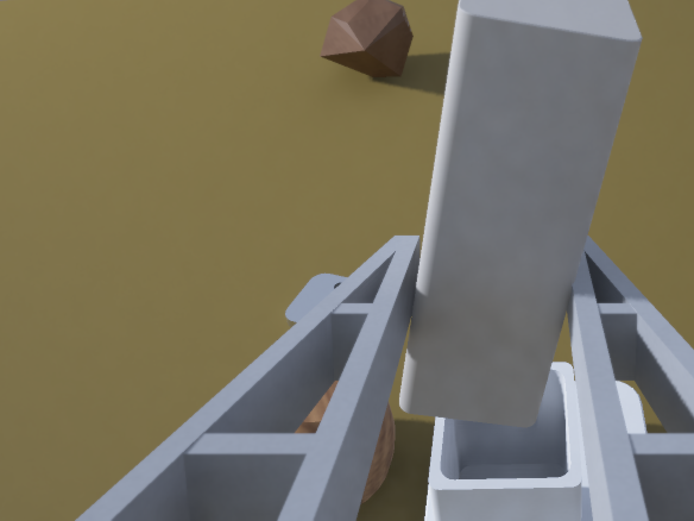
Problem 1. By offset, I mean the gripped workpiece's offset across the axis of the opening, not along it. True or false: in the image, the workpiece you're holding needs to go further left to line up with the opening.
False

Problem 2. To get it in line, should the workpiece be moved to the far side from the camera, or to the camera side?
To the far side from the camera, 4.3 mm.

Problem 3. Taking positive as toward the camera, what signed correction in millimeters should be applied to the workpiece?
-4.3 mm

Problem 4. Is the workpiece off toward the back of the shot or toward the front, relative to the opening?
Toward the front

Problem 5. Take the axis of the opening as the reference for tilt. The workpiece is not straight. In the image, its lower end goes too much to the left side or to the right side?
left

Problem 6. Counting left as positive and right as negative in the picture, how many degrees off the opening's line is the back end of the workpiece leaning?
-12.0°

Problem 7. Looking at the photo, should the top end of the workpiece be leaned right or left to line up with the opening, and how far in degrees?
Left, 12.0°
